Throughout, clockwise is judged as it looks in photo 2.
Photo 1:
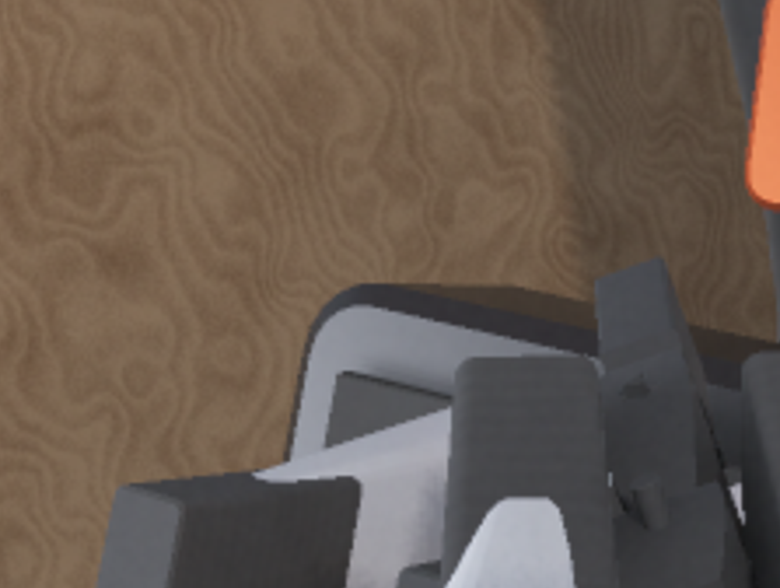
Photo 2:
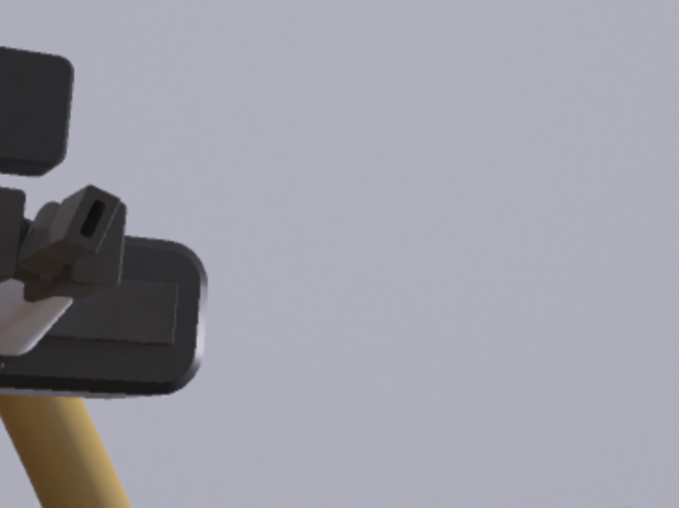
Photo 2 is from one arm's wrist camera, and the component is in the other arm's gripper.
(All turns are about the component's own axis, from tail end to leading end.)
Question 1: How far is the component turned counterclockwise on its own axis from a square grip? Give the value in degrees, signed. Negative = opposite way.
-18.9
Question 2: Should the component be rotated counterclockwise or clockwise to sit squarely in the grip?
counterclockwise
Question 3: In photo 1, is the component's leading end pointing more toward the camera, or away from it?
away
